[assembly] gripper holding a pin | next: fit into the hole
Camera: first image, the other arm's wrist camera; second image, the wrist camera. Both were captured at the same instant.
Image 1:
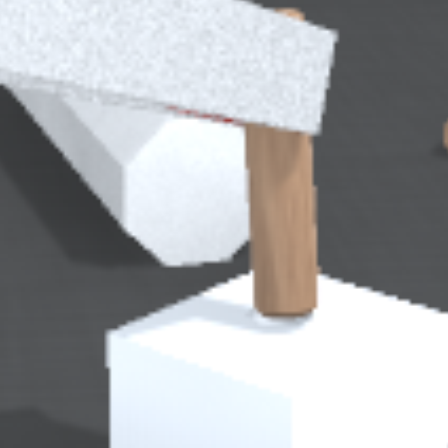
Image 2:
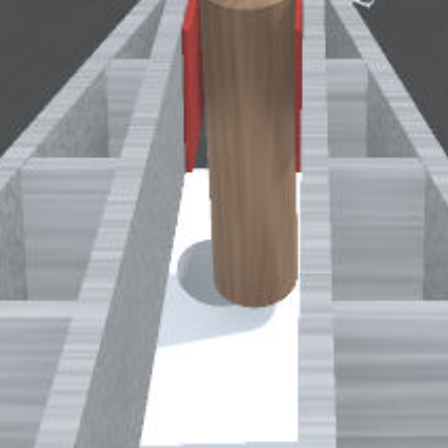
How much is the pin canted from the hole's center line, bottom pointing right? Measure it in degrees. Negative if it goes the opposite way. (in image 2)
10
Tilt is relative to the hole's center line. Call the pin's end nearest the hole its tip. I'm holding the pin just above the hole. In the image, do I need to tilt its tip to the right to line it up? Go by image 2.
No
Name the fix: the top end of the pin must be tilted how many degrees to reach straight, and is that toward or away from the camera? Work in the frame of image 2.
2 degrees toward the camera
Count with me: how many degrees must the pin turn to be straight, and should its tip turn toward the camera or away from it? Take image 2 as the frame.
2 degrees, away from the camera.
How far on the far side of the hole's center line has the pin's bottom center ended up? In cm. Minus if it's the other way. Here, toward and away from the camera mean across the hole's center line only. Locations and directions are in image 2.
-0.2
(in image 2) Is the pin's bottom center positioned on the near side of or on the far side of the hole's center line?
near side
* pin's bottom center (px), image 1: (287, 313)
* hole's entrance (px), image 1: (281, 313)
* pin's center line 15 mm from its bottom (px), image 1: (282, 214)
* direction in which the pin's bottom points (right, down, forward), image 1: [0.09, 0.96, 0.26]
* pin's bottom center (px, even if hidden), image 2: (255, 281)
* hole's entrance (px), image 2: (218, 272)
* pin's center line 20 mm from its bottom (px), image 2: (252, 154)
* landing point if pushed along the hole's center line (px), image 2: (253, 293)
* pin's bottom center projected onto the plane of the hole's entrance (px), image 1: (287, 326)
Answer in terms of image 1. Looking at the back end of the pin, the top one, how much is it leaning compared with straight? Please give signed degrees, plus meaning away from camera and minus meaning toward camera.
+9°
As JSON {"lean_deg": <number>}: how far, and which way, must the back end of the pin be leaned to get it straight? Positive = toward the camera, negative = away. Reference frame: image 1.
{"lean_deg": 9}
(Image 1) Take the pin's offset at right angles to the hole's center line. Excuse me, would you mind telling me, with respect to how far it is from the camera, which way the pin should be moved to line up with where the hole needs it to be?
Farther from the camera
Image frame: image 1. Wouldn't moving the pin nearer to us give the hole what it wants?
No
